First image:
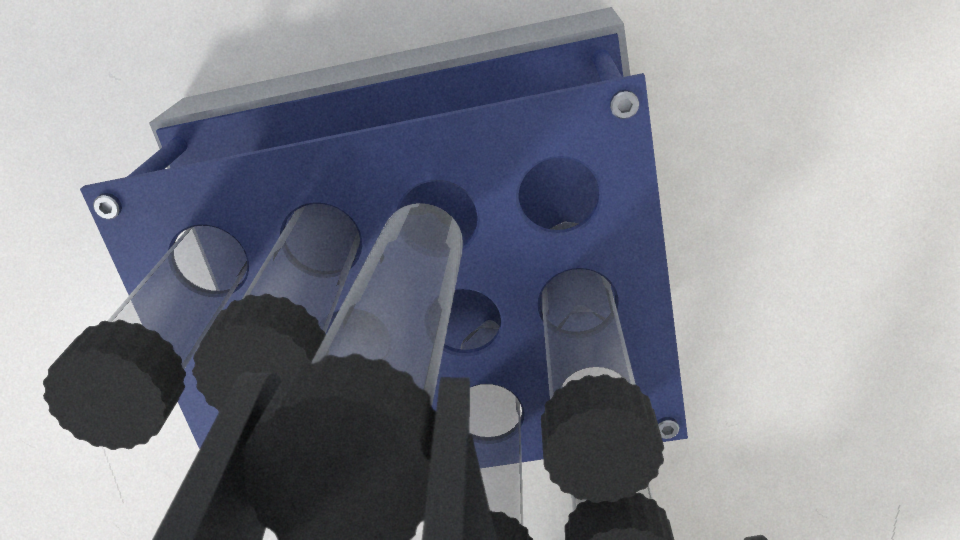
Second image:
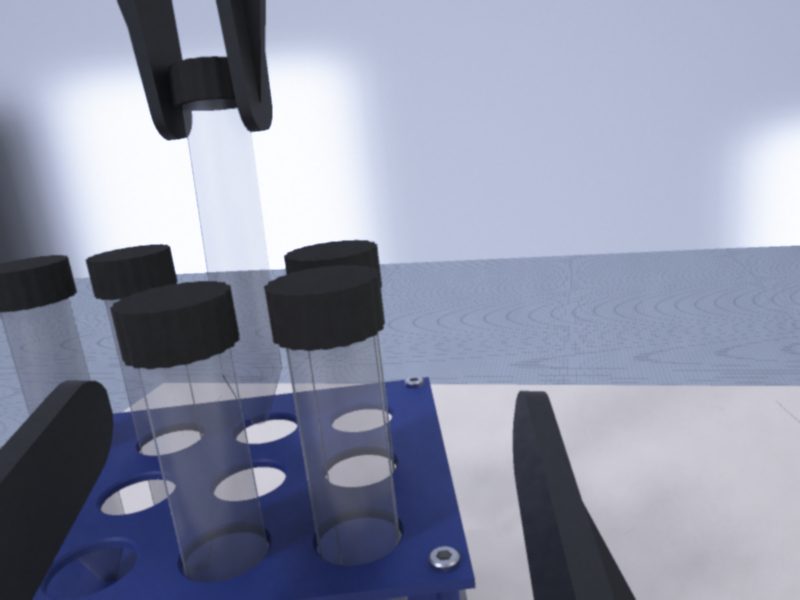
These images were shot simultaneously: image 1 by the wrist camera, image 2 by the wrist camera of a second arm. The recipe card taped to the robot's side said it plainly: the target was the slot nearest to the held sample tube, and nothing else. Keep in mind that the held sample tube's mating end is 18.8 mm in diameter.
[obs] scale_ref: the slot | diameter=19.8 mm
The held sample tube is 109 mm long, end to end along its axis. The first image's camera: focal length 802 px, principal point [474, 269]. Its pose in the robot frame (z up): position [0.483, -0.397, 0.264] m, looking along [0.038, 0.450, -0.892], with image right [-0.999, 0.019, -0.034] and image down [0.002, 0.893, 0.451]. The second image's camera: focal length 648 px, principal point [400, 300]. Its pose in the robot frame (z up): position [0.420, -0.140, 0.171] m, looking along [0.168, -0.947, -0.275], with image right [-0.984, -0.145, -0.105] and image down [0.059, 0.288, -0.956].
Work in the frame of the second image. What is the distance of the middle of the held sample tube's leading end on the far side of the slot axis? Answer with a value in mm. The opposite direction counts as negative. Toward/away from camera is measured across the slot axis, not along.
0.9
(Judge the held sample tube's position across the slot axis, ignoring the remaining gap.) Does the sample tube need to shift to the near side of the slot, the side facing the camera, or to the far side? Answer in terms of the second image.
near
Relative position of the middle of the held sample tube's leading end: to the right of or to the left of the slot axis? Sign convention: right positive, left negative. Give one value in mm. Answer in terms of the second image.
-1.7
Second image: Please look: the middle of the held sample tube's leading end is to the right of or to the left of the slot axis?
Left
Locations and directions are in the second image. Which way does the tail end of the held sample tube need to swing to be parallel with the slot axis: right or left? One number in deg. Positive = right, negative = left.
-2
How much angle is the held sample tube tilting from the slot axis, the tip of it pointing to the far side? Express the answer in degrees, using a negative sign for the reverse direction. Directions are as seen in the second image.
-7
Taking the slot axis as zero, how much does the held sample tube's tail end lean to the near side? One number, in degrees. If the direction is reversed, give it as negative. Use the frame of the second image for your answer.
-7
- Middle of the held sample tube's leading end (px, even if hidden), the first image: [429, 222]
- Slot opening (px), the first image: [437, 219]
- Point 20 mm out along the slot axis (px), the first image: [431, 254]
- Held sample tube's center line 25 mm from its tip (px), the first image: [417, 254]
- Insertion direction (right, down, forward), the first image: [0.03, -0.45, 0.89]
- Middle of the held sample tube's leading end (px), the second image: [259, 422]
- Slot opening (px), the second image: [266, 427]
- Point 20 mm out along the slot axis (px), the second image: [255, 369]
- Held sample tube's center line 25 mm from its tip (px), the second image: [249, 345]
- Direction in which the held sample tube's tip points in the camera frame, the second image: [0.10, 0.98, 0.16]
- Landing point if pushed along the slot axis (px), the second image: [260, 427]
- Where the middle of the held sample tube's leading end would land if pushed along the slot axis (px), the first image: [430, 219]
